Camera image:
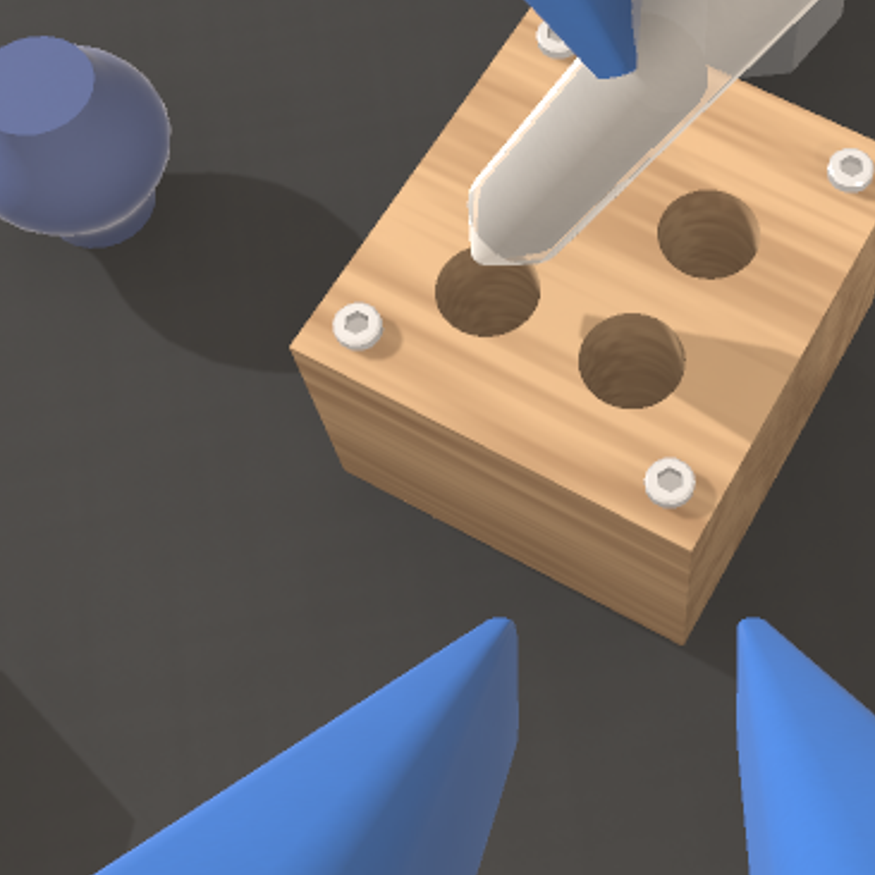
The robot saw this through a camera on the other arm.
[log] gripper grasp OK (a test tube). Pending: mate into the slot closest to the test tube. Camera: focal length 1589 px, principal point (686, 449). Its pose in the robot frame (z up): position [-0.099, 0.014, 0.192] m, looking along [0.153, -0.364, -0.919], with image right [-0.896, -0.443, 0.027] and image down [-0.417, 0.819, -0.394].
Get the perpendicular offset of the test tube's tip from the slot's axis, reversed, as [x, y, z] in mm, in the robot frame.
[-0.5, 0.9, 0.0]

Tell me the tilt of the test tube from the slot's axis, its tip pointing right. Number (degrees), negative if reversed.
-25

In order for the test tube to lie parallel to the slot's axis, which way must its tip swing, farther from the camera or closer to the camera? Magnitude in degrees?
9 degrees closer

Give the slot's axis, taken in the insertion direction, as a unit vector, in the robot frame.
[0.00, 0.00, -1.00]

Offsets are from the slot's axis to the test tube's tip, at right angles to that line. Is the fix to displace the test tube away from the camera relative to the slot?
No

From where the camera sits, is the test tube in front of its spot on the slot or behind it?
behind
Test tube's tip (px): (483, 252)
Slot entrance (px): (487, 290)
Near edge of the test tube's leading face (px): (484, 264)
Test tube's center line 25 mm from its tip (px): (579, 149)
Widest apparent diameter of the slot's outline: 106 px
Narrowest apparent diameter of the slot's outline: 92 px
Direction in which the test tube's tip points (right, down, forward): [-0.47, 0.29, 0.83]
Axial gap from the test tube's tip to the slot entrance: 6.4 mm
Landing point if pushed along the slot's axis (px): (488, 281)
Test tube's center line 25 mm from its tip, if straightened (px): (459, 117)
